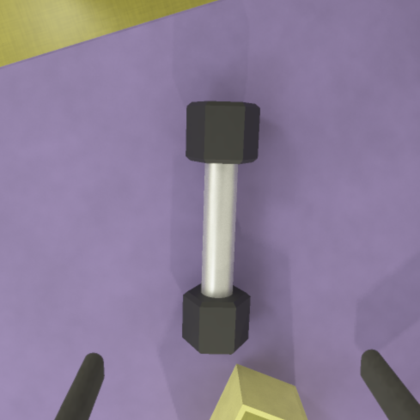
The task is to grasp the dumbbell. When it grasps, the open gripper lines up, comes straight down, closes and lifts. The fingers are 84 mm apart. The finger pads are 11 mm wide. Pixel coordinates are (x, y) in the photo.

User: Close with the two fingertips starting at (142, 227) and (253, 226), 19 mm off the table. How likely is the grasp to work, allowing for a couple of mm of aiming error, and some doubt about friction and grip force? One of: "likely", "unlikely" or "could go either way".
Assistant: likely
